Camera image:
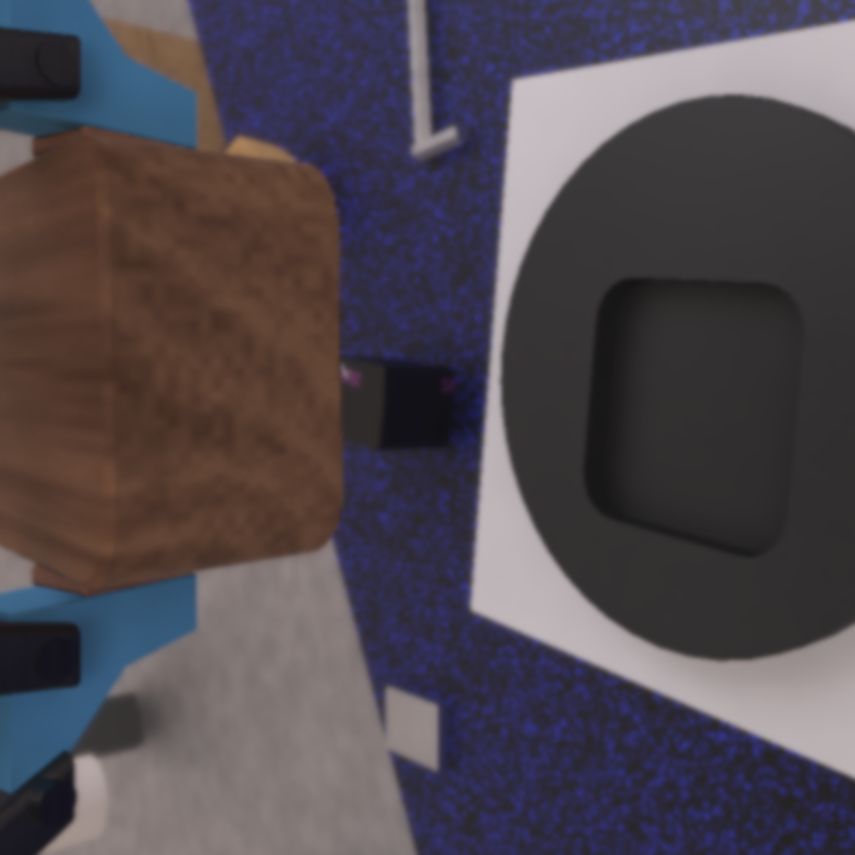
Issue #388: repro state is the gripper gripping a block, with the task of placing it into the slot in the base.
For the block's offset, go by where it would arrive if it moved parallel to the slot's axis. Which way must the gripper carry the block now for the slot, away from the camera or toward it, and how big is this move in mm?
Toward the camera, 4 mm.

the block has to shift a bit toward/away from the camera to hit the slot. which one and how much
toward, 4 mm

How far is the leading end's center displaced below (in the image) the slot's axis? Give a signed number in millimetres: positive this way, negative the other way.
-7

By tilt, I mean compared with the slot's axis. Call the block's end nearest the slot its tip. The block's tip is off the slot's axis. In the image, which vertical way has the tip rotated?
Up

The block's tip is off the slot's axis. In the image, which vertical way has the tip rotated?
Up

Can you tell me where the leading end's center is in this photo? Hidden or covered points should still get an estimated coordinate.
(249, 358)

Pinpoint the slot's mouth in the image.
(682, 409)

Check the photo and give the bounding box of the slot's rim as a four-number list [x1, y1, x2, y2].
[579, 276, 809, 568]

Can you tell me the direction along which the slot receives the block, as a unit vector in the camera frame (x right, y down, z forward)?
[0.74, 0.02, 0.67]

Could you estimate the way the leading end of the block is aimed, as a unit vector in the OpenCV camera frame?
[0.75, -0.02, 0.67]

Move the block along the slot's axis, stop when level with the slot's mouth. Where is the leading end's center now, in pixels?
(668, 371)
